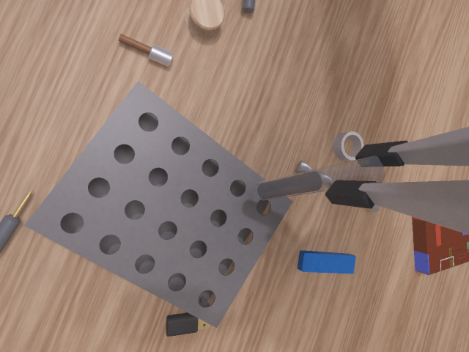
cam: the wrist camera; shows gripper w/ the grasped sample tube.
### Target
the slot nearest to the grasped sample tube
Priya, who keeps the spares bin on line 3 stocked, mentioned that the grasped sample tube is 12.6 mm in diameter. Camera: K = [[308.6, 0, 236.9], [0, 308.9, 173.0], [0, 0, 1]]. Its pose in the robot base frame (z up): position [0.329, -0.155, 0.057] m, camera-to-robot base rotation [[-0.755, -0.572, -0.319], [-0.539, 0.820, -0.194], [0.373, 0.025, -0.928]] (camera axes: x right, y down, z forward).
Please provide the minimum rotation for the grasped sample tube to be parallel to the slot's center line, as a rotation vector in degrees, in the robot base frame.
[-17, 5, 0]
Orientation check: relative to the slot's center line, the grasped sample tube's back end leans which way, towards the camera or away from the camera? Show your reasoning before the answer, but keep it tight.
Leading end at (262, 191)
50 mm back along its center line: (321, 179)
If it were straight, that would be at (305, 198)
The difference has a component of 15.3 px away from the camera
At about 1.59 px/mm, that's 15.3 / 1.59 = 9.6 mm
Its back end leans asin(9.6 / 50) = 11° that way, so its leading end points towards the camera
So: Away
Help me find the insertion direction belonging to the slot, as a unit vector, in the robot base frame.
[0.00, 0.00, -1.00]
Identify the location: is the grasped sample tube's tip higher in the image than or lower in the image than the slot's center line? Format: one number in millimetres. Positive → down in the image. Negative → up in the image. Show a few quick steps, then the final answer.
Leading end at (262, 191), slot at (238, 188)
Gap along the axis ≈ 40.8 mm
Pushed straight in, it lands at (238, 187)
Its miss has a component of 1.2 px up in the image
Scale that way ≈ 1.27 px/mm
Offset = 1.2 / 1.27 = 0.9 mm
So: -0.9
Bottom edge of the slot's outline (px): (236, 196)
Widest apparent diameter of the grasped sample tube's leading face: 17 px
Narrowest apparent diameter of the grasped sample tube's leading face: 13 px
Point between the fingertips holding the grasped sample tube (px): (348, 173)
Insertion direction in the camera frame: [-0.37, -0.03, 0.93]
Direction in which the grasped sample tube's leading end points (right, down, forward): [-0.57, 0.17, 0.80]
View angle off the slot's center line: 22°
